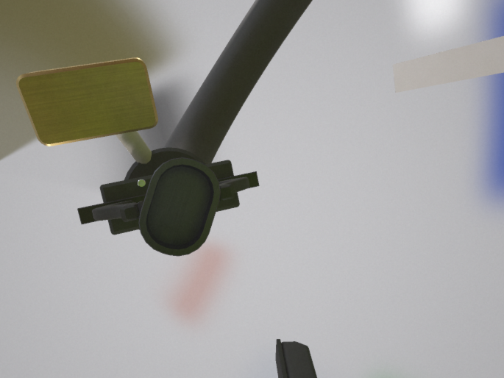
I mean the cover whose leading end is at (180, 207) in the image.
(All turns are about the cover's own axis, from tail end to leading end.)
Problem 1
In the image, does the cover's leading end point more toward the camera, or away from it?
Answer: Toward
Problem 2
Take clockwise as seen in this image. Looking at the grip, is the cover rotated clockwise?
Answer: Yes
